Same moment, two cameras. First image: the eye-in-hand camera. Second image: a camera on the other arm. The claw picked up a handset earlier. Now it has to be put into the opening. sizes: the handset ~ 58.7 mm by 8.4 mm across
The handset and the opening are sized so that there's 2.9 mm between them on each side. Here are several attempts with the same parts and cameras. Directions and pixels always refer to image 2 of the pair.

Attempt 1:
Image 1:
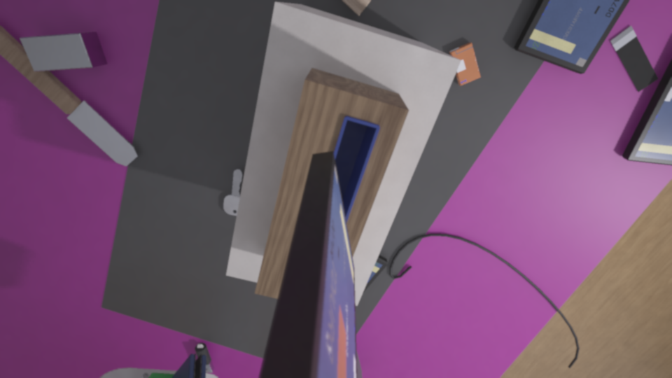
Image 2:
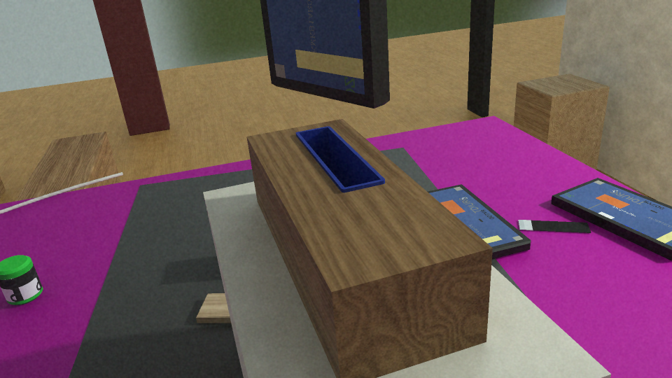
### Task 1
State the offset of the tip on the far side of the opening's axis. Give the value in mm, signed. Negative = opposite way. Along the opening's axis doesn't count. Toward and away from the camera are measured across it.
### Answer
-3

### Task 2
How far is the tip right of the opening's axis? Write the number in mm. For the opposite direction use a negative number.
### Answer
-2

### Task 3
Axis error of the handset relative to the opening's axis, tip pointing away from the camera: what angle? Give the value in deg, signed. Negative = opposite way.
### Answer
0

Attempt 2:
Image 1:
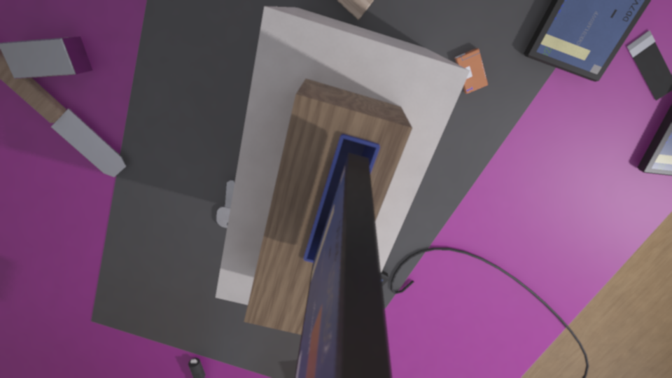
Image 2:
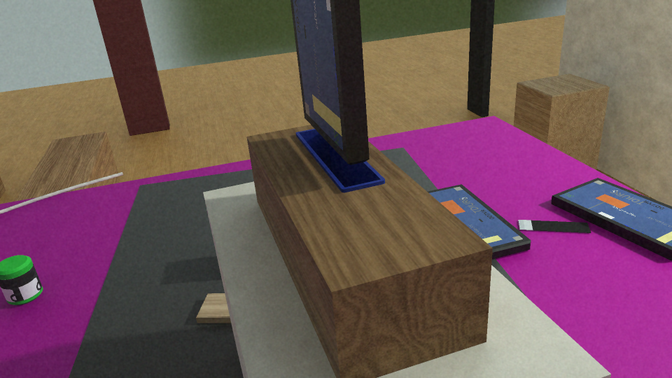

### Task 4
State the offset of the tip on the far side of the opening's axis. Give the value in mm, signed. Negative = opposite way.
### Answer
0

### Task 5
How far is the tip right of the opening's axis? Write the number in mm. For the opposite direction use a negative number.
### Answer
0

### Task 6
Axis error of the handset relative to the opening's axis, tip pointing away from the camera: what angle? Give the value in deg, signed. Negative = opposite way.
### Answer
0

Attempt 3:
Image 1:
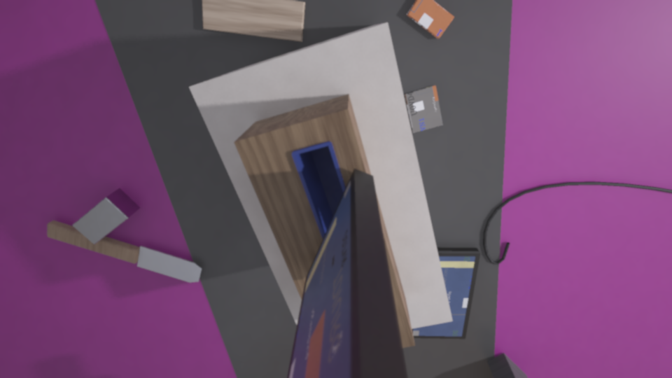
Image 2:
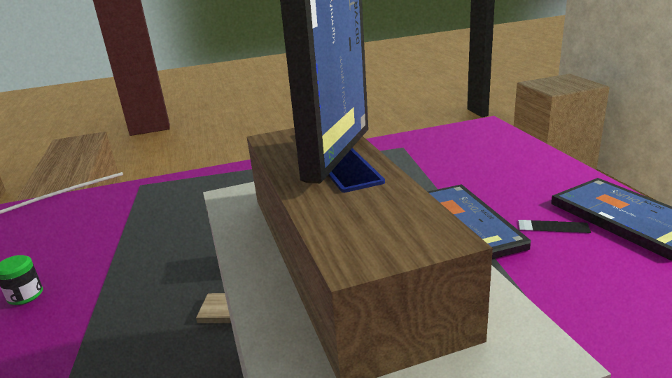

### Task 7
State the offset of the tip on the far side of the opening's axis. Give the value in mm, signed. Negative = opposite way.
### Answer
-5

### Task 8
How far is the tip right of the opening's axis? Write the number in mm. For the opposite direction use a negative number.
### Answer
1

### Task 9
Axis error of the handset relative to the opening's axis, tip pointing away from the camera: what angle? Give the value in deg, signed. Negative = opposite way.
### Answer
-2

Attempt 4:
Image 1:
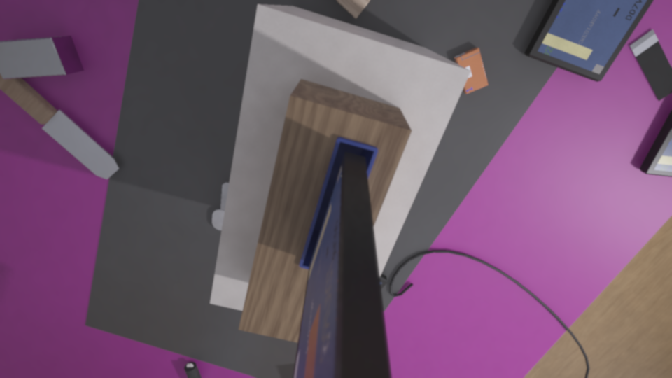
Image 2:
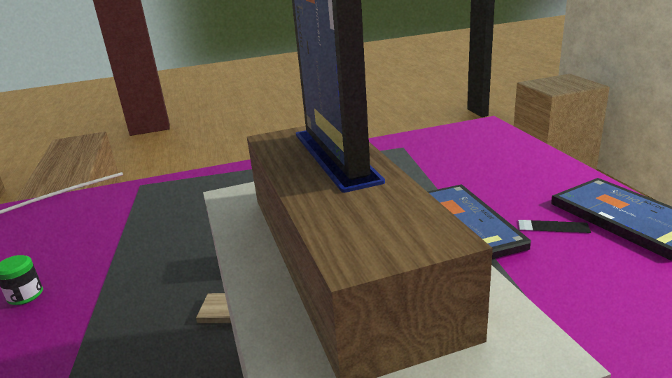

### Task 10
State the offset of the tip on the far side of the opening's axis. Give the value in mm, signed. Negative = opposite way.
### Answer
0

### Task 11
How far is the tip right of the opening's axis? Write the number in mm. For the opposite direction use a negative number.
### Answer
0

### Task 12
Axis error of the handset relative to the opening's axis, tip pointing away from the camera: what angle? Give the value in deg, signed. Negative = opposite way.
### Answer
0

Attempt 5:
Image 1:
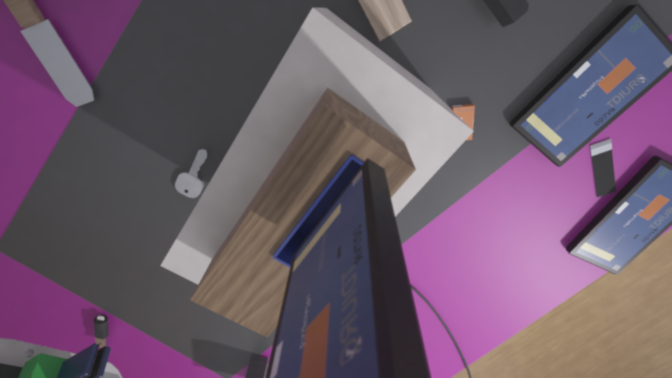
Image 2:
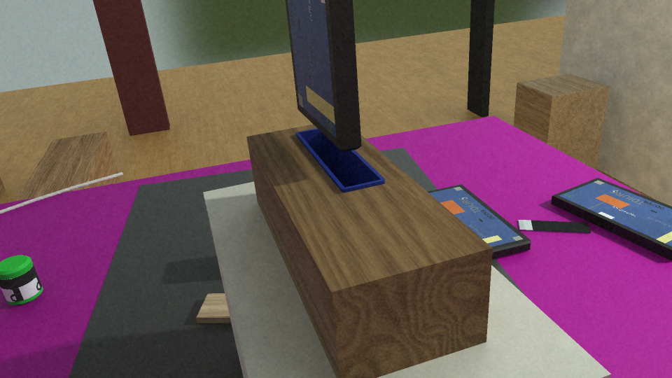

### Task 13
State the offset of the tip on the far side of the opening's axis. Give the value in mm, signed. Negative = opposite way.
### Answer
10

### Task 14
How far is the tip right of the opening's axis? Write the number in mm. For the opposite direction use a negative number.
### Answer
-3

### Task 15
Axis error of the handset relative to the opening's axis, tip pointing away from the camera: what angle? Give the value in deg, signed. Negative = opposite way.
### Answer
0
